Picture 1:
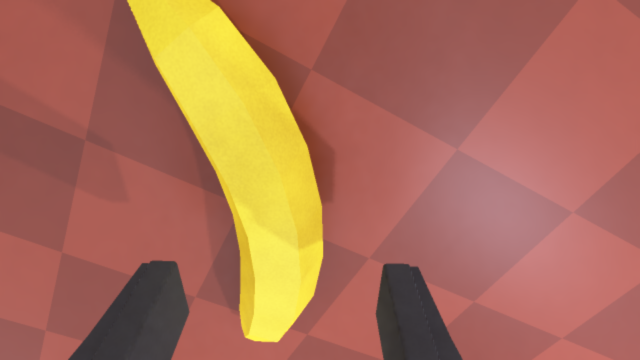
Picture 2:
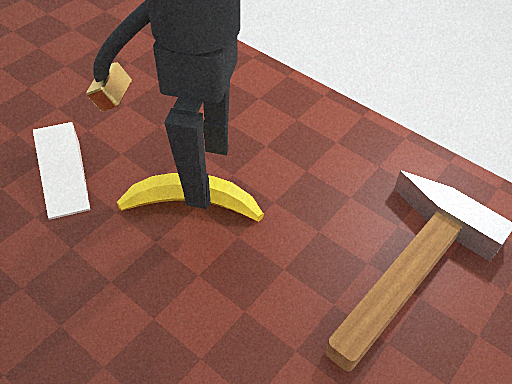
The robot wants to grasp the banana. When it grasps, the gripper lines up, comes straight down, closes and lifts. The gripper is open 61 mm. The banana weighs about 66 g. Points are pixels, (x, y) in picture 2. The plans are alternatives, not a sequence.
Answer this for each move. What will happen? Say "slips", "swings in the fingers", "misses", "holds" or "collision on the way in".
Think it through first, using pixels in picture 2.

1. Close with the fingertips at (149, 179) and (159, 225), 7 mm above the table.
Way in: clear.
The fingers overlap it by 19 mm from their tips.
Width at the pads: 29 mm
Once gripped, the pads press on it head-on.
Weight: about 66 g
Center of mass: (191, 192), 40 mm horizontally from the middle of where it's gripped
The pads can hold that.
Answer: holds

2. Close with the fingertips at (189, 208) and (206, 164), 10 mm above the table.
Way in: clear.
The fingers overlap it by 16 mm from their tips.
Width at the pads: 31 mm
Once gripped, the pads press on it about 5° from head-on.
Weight: about 66 g
Center of mass: (191, 192), 6 mm horizontally from the middle of where it's gripped
The pads can hold that.
Answer: holds
